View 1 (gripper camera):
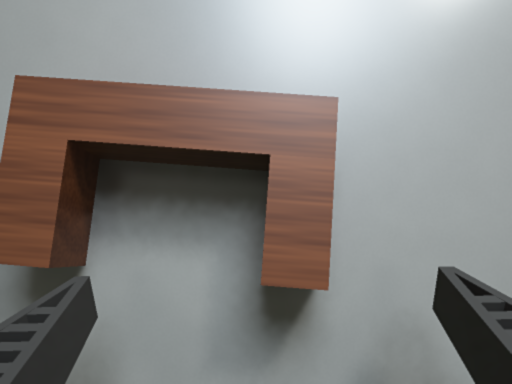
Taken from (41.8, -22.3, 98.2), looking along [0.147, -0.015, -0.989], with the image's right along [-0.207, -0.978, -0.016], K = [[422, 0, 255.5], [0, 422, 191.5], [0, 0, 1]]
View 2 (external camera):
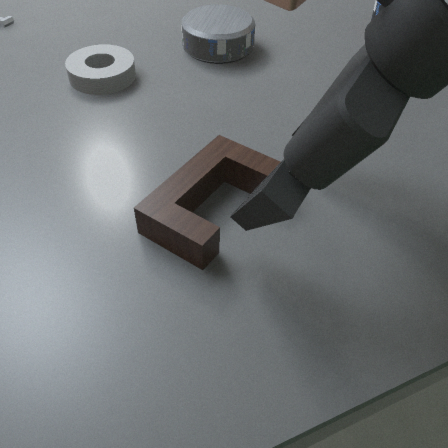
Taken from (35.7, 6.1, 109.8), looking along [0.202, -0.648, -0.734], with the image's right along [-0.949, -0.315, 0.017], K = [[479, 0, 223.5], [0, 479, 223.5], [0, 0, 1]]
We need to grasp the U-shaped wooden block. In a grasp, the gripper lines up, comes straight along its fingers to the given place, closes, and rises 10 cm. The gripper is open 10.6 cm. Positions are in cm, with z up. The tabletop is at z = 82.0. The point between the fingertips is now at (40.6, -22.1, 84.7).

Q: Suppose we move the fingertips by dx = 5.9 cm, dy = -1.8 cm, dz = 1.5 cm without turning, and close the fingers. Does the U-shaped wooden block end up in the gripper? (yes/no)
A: no

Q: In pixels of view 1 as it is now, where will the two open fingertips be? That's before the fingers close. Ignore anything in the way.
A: (104, 90) and (462, 79)

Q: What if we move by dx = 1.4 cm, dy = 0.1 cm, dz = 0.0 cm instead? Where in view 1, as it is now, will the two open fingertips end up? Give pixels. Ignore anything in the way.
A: (84, 251) and (419, 242)
